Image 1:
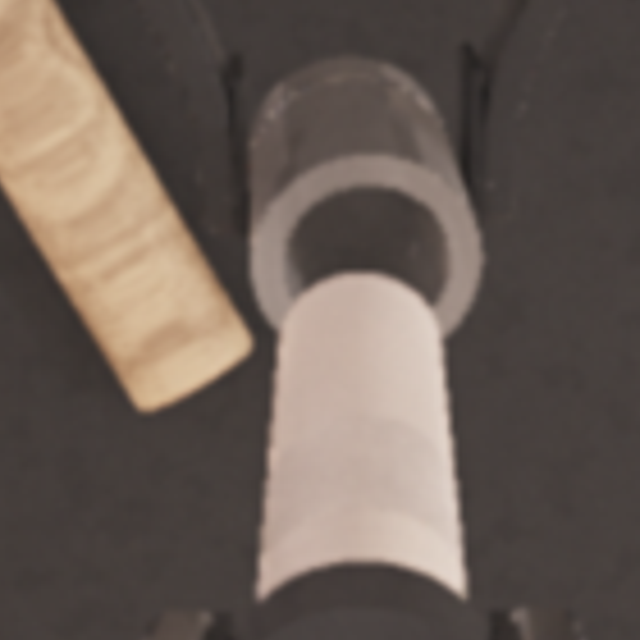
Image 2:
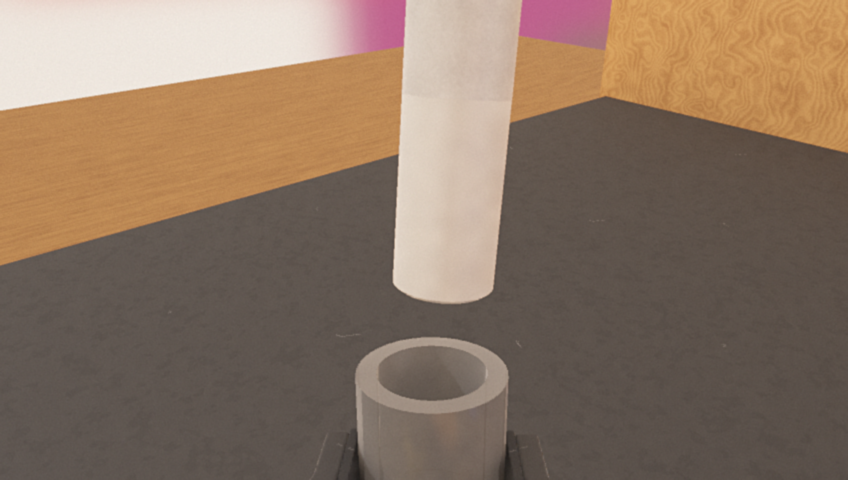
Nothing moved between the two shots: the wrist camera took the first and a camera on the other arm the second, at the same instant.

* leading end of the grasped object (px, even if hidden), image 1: (360, 344)
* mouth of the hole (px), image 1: (367, 263)
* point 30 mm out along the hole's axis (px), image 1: (381, 342)
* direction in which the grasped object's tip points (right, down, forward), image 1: [-0.08, -0.46, 0.88]
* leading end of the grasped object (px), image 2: (442, 286)
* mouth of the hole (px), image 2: (431, 370)
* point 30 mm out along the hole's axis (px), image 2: (431, 257)
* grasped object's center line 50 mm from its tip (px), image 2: (458, 78)
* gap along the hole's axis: 21 mm
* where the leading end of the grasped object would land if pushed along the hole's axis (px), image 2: (442, 362)
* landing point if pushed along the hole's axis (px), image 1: (351, 289)

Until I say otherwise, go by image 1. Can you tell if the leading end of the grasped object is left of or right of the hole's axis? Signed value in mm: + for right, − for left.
-3

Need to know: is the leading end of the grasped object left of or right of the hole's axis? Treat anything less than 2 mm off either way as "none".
left

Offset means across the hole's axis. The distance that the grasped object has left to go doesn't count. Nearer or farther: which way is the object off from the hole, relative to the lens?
Farther

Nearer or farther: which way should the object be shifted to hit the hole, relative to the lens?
Nearer

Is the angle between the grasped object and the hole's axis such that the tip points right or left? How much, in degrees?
right, 4°

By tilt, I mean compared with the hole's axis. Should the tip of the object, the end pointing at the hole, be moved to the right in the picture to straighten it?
No
